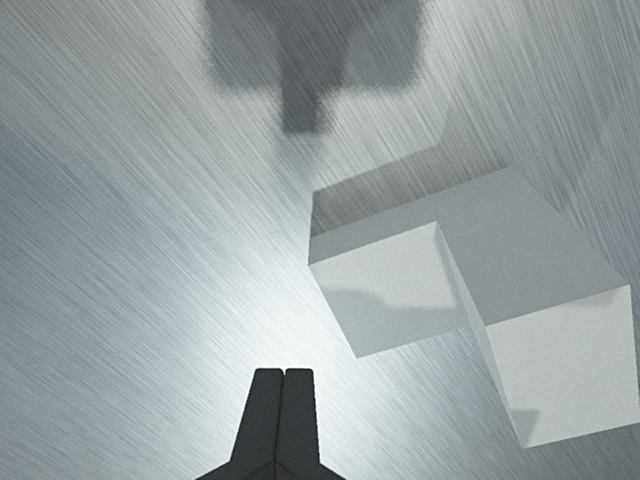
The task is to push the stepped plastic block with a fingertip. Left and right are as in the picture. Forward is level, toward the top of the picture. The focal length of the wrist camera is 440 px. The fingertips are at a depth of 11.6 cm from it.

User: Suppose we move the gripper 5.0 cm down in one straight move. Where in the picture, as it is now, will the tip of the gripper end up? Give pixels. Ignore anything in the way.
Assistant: (295, 277)

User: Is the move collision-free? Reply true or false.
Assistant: false
